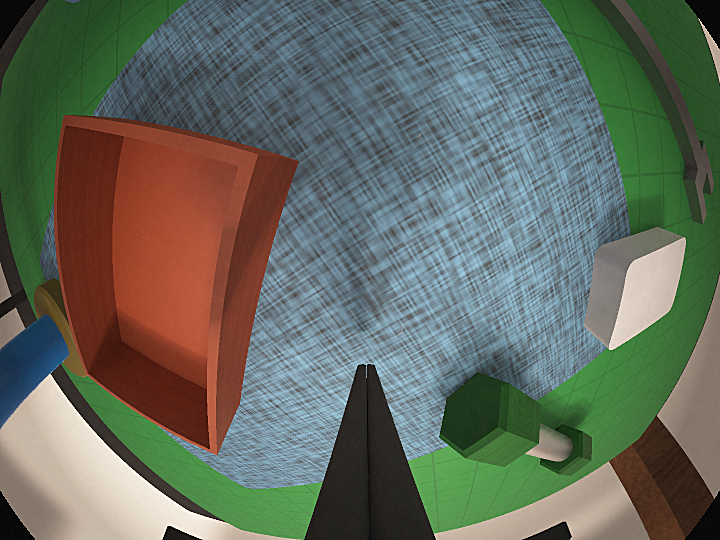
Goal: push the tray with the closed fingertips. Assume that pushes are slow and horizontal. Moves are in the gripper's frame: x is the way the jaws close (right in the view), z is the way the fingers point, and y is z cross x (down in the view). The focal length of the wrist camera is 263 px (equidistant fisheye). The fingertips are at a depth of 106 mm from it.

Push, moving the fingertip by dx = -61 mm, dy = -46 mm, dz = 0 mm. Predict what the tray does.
It slides, and turns counterclockwise by about 15° (seen from above).

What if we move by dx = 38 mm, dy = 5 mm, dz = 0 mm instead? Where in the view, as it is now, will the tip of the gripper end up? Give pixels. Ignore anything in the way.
(450, 373)

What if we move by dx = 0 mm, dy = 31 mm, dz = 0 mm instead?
(365, 412)

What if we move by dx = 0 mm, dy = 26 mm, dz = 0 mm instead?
(365, 406)

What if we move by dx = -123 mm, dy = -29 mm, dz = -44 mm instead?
(65, 344)
